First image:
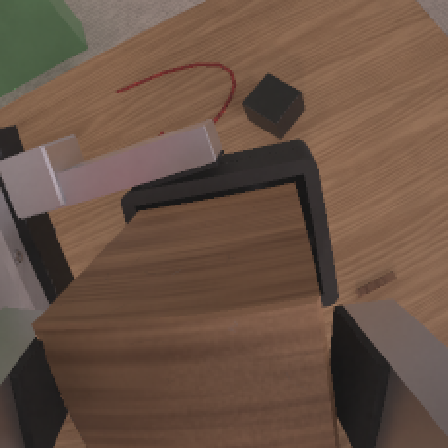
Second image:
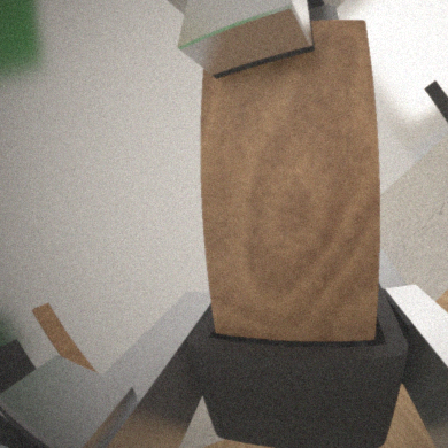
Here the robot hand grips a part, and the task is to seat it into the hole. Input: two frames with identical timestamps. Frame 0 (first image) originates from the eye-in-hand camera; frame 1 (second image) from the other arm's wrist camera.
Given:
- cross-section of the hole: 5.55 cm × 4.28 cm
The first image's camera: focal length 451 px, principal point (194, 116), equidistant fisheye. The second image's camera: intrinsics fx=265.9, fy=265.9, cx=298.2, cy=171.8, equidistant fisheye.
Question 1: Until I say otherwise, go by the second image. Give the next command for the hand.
It's lined up and straight, so push it straight in.
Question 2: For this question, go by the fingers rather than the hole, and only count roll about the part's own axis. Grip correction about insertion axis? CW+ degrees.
+12°
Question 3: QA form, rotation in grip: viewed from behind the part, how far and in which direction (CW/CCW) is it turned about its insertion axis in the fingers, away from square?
12° CCW
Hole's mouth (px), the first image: (230, 253)
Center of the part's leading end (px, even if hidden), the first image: (227, 252)
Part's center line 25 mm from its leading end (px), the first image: (219, 286)
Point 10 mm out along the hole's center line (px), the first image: (228, 265)
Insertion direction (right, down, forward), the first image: [0.16, -0.10, 0.98]
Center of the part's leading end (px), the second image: (302, 298)
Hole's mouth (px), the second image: (304, 297)
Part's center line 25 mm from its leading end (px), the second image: (300, 223)
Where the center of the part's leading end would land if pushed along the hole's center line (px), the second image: (302, 298)
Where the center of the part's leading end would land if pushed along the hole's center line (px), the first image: (227, 252)
